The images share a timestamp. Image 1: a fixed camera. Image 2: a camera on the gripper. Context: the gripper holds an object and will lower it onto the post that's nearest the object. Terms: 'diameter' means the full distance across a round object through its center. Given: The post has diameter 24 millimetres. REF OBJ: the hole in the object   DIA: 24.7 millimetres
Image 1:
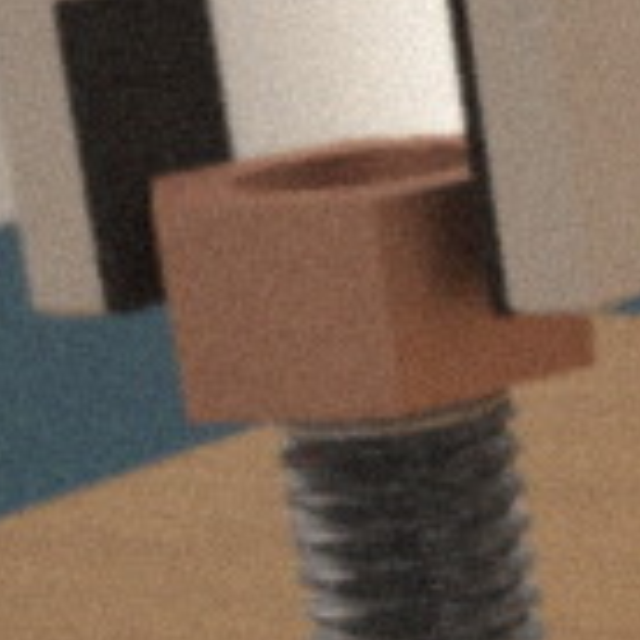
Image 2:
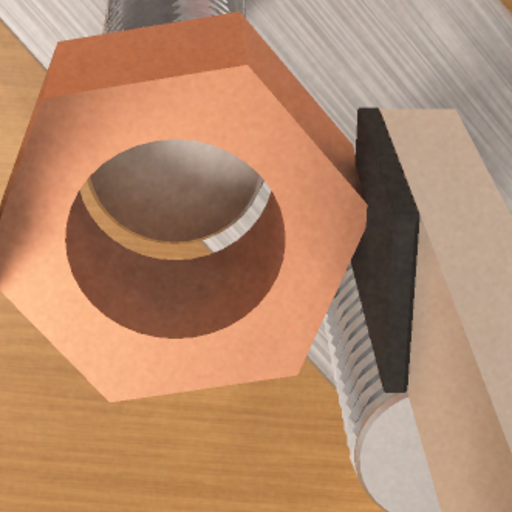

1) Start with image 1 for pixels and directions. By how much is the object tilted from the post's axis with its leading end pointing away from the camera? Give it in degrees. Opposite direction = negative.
0

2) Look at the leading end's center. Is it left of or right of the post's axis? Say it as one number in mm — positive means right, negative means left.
-0.1

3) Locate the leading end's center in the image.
(388, 372)

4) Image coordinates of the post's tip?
(392, 395)

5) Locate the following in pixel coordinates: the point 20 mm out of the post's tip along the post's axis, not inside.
(362, 195)

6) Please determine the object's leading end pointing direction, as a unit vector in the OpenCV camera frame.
[0.09, 0.96, 0.25]

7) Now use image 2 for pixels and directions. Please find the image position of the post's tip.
(174, 164)

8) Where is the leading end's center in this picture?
(175, 171)

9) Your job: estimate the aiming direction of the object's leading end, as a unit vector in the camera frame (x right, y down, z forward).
[0.02, -0.37, 0.93]

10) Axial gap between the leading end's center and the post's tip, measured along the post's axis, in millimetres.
2.3 mm

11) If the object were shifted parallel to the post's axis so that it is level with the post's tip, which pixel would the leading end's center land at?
(175, 164)

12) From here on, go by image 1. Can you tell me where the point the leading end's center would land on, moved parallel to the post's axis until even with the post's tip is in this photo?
(391, 395)
